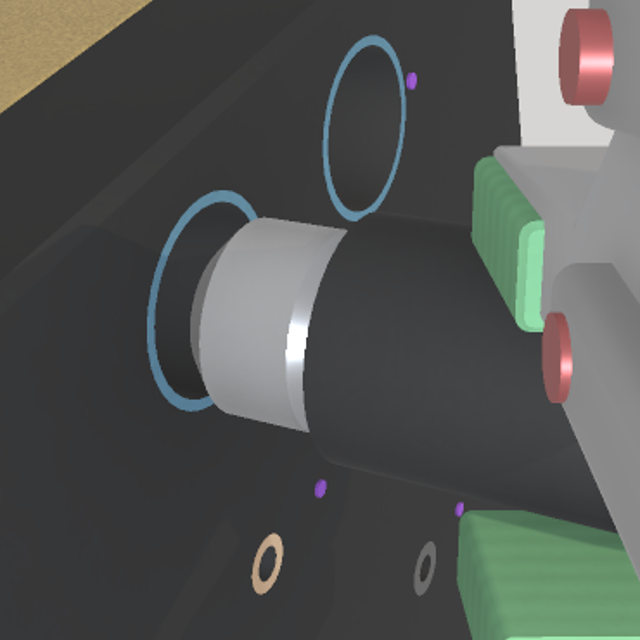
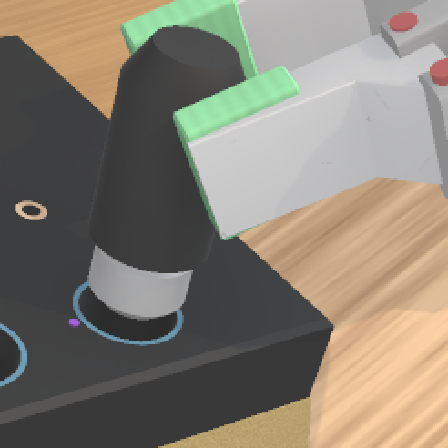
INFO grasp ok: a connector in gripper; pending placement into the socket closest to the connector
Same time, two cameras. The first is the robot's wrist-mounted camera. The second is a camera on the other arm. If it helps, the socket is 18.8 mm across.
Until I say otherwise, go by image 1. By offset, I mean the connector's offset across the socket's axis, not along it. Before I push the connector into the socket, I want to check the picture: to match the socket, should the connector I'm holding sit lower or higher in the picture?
higher

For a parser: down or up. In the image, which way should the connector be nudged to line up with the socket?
up

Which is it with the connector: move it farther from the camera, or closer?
Move it farther from the camera, 0.6 mm.

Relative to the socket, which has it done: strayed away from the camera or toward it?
toward
